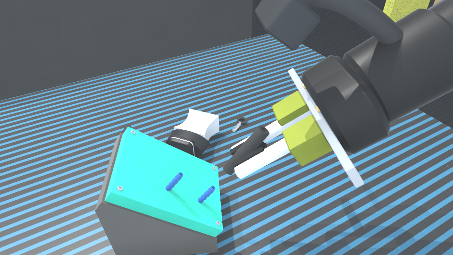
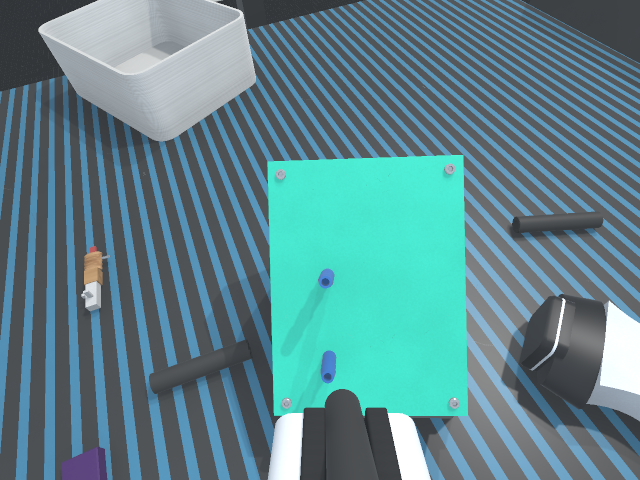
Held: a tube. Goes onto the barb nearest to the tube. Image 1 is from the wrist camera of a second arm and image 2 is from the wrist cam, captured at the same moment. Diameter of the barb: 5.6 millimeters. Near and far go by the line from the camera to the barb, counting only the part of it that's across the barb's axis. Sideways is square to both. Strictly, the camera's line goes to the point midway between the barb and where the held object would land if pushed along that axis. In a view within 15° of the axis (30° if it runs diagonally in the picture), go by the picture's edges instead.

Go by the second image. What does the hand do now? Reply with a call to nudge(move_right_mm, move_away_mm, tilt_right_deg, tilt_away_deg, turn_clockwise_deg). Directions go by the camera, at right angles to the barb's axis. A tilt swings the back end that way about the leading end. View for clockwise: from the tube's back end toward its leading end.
nudge(-5.0, -0.7, -3, 1, 0)
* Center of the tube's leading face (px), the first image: [227, 170]
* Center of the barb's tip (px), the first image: [213, 187]
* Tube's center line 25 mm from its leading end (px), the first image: [245, 151]
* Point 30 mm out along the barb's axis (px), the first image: [234, 167]
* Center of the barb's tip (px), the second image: [327, 377]
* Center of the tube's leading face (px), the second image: [342, 406]
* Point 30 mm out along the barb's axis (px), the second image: [324, 418]
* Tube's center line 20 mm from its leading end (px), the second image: [347, 441]
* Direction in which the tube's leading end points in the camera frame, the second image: [0.00, 0.01, 1.00]
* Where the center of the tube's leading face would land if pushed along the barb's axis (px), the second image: [341, 379]
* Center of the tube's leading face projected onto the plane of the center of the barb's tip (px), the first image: [214, 183]
